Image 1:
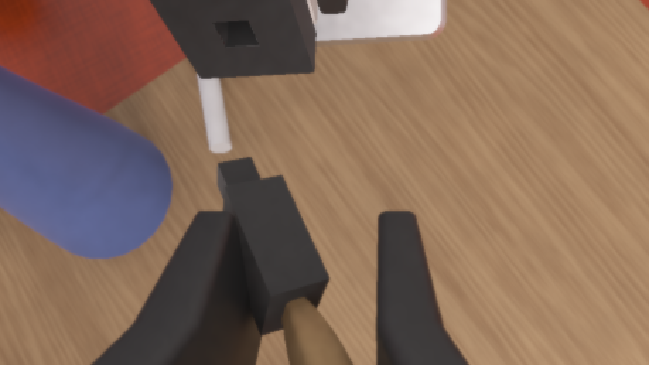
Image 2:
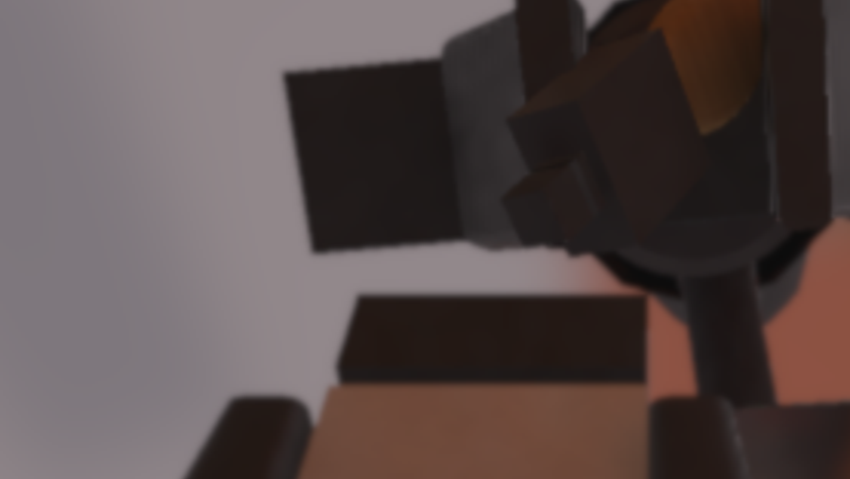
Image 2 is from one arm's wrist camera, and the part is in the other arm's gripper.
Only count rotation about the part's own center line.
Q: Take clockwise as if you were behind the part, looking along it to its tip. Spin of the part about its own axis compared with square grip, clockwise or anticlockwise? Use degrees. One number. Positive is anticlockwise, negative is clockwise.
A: -18

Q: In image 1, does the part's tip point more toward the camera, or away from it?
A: Away
